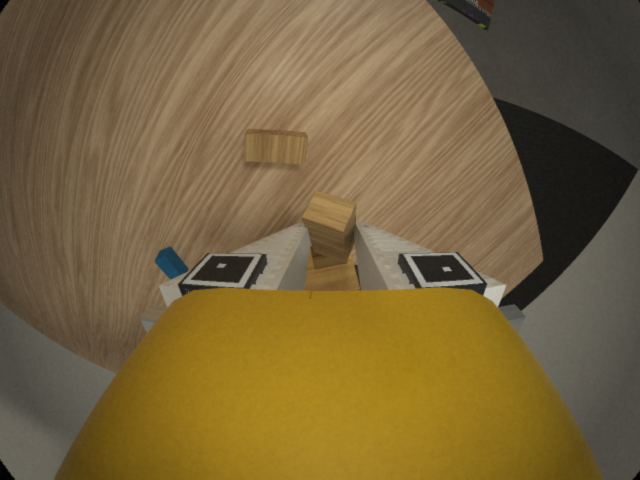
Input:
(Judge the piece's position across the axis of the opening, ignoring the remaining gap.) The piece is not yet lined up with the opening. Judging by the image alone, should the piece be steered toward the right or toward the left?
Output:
Toward the left
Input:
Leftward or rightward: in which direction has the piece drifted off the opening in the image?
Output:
Rightward
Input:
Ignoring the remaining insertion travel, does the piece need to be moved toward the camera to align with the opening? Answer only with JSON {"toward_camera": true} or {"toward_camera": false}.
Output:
{"toward_camera": true}
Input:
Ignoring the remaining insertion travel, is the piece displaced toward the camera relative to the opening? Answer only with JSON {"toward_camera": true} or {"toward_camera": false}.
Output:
{"toward_camera": false}
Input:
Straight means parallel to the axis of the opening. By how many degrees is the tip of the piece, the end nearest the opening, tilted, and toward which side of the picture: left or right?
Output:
4° to the right
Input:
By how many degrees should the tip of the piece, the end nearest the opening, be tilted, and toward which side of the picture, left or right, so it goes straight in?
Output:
4° to the left
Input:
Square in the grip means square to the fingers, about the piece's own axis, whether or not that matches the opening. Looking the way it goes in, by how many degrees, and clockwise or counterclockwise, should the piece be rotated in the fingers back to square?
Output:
It should be rotated 23° counterclockwise back to square.
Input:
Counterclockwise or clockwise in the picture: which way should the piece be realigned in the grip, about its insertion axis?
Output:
counterclockwise
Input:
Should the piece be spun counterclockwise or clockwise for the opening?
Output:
Counterclockwise
